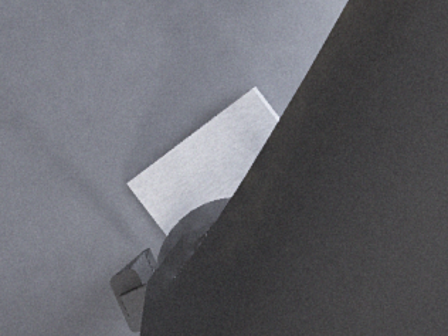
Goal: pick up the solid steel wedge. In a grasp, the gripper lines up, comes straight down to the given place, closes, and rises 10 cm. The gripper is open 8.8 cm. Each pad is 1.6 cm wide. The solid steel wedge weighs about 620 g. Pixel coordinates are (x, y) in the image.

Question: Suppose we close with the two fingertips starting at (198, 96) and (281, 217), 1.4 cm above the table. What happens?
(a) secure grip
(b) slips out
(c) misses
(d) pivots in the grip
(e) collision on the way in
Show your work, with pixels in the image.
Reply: Way in: clear.
The fingers overlap it by 0.7 cm from their tips.
Width at the pads: 5.6 cm
Once gripped, the pads press on it head-on.
Weight: about 620 g
Center of mass: (234, 159), 0.4 cm horizontally from the middle of where it's gripped
The pads can hold that.
Answer: a
